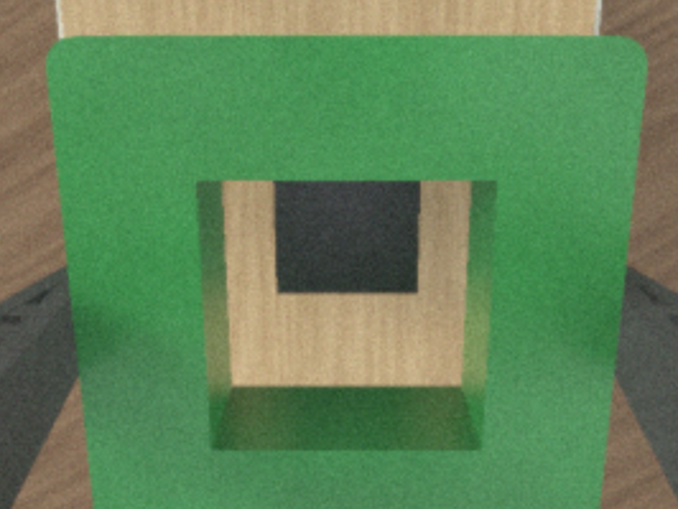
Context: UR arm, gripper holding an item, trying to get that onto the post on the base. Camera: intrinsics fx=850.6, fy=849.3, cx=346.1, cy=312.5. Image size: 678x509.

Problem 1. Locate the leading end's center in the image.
(346, 275)
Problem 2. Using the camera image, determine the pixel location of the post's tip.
(347, 224)
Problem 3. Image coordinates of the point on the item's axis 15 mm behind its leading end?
(346, 309)
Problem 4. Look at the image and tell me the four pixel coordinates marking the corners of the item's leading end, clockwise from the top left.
(95, 34), (597, 34), (557, 478), (135, 478)
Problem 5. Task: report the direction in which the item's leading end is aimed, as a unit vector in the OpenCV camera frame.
[0.00, -0.32, 0.95]
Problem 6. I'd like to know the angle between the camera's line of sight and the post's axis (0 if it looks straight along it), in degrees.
13°
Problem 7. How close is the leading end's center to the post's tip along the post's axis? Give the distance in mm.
Unclear when looking along the axis: about 18 to 34 mm. A look from the side would settle it.
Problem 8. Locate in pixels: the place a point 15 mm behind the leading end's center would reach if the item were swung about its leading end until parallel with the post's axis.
(346, 309)
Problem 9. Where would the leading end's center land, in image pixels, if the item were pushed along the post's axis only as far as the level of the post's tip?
(347, 230)
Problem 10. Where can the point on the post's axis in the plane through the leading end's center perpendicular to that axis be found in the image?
(346, 268)
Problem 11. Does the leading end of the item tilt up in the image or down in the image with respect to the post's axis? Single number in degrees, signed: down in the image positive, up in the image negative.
0
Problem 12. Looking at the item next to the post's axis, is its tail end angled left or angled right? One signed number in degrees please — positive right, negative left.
0
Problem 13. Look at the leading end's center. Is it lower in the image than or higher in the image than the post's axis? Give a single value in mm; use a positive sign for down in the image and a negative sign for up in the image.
+1.0
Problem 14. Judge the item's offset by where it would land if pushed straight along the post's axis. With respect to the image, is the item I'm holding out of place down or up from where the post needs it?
down
